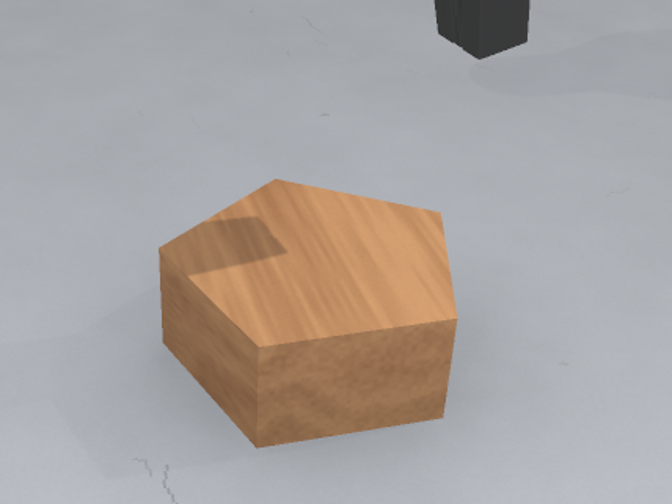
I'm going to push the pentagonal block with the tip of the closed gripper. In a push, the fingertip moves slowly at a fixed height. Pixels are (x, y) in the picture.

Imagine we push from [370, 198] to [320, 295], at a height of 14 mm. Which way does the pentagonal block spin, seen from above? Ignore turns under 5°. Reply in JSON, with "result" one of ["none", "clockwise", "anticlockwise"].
{"result": "none"}
